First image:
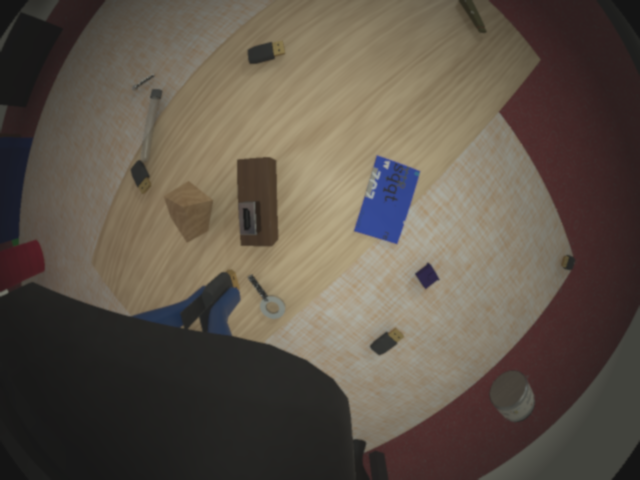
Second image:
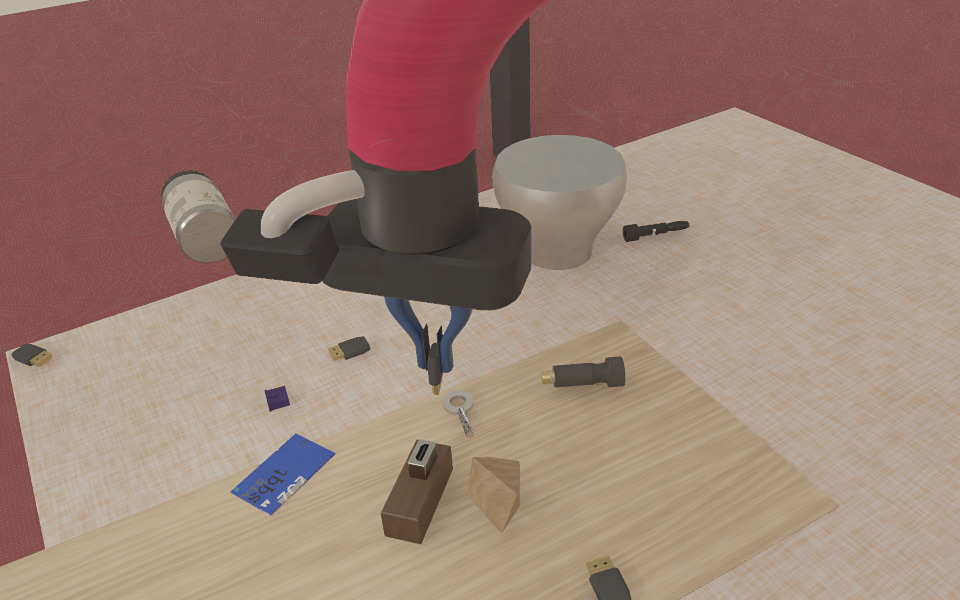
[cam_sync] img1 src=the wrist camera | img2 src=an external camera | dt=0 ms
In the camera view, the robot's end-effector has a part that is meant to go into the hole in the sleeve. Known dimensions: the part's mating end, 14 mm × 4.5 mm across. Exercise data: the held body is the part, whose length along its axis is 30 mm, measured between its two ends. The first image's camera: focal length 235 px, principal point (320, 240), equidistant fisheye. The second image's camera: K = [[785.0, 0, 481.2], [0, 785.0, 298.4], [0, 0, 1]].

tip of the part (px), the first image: (234, 280)
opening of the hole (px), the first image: (246, 219)
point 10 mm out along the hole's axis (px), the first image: (241, 221)
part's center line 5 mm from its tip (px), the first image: (231, 284)
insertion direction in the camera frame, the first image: [0.04, -0.22, 0.97]
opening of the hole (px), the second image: (421, 452)
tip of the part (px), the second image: (437, 387)
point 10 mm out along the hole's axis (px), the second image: (420, 440)
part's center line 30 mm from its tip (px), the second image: (434, 350)
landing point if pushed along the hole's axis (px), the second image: (440, 417)
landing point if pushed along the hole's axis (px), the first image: (248, 265)
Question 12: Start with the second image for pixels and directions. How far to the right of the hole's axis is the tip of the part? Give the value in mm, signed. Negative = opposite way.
13.8
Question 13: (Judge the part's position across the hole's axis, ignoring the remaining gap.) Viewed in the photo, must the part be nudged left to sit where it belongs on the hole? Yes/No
Yes
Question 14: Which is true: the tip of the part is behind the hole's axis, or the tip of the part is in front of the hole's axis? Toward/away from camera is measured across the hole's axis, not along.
behind
